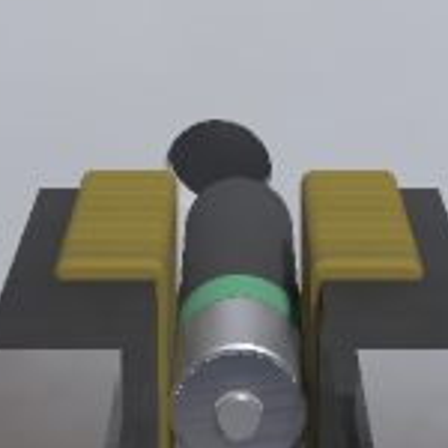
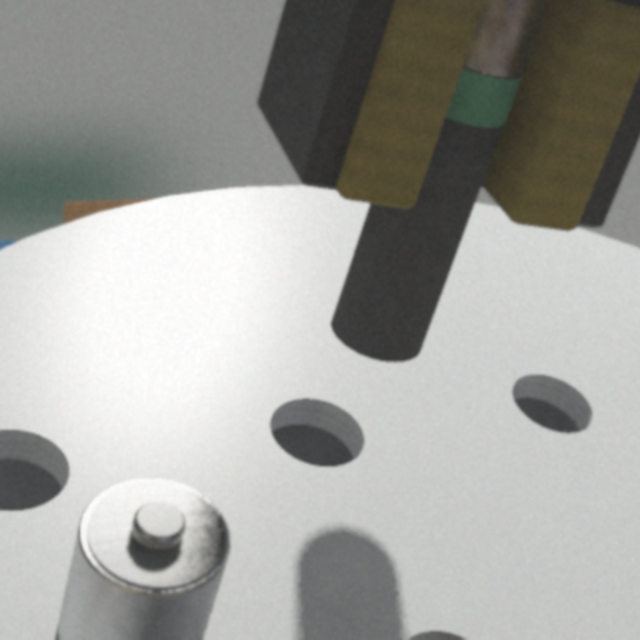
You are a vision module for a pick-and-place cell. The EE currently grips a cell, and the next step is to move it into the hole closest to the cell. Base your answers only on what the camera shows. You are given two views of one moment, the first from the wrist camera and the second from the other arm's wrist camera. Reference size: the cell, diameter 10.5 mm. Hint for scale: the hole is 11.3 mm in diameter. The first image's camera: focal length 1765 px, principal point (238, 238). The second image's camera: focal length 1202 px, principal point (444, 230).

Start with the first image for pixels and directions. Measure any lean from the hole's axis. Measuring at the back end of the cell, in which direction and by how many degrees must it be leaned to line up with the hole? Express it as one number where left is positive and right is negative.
+2°
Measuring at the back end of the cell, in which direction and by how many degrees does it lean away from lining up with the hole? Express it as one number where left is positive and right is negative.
-2°
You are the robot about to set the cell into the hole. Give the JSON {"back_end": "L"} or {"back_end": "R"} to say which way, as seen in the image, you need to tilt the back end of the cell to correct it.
{"back_end": "L"}
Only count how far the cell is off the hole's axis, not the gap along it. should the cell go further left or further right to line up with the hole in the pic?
further left
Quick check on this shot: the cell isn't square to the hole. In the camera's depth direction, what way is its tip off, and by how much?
Away from the camera, 8°
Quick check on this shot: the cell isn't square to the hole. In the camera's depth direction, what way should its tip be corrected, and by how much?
Toward the camera, 8°
